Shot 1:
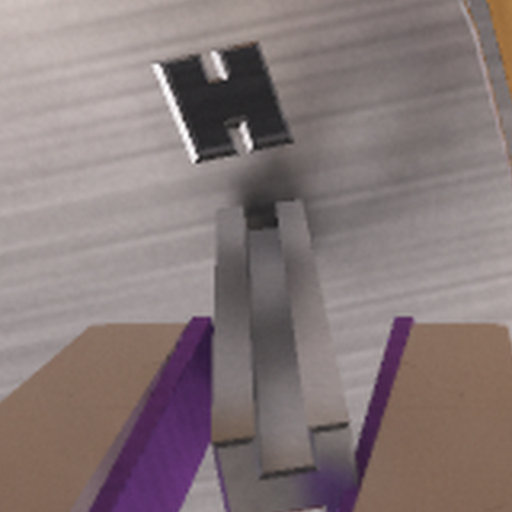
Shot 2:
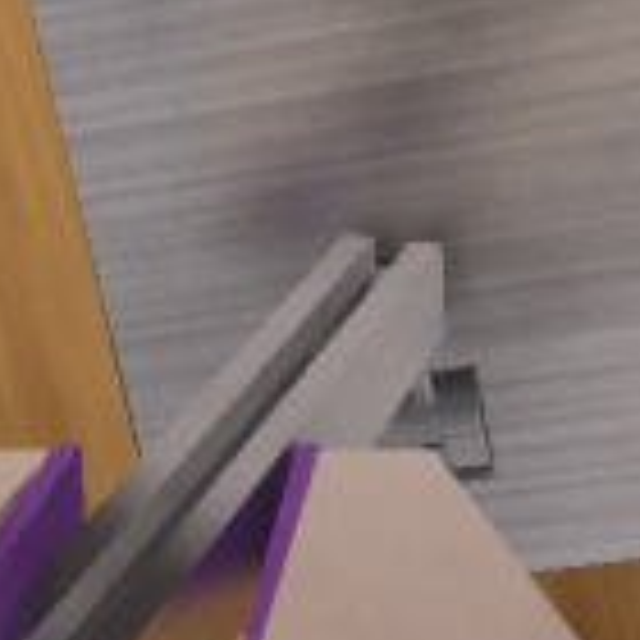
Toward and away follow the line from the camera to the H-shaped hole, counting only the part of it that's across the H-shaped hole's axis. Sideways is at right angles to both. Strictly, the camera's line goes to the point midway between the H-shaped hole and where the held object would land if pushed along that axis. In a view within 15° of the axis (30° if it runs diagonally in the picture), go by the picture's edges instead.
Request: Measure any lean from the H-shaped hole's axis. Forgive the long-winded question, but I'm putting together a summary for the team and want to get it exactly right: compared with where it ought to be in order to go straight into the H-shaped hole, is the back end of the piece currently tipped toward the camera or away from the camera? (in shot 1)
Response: Toward
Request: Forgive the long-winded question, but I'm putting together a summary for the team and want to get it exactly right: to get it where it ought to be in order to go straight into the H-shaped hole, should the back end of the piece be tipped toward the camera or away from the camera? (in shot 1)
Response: Away
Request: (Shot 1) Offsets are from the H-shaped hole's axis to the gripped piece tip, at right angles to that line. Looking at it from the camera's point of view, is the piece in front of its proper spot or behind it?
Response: behind
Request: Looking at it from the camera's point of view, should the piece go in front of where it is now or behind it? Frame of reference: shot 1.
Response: front
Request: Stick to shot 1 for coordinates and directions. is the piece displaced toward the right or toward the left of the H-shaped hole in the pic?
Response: toward the right
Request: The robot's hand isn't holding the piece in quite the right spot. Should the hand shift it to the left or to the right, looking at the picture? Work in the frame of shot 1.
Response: It should shift it to the left.
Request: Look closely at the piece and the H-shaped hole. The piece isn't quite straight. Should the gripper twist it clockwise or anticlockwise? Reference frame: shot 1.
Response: anticlockwise
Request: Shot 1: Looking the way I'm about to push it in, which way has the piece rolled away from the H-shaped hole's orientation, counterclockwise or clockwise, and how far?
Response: Clockwise, 10°.
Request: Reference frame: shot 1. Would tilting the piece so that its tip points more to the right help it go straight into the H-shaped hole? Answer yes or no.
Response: yes
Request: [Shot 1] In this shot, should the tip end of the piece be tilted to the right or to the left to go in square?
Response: It should be tilted to the right.
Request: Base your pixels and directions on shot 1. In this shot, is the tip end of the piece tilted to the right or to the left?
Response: It's tilted to the left.
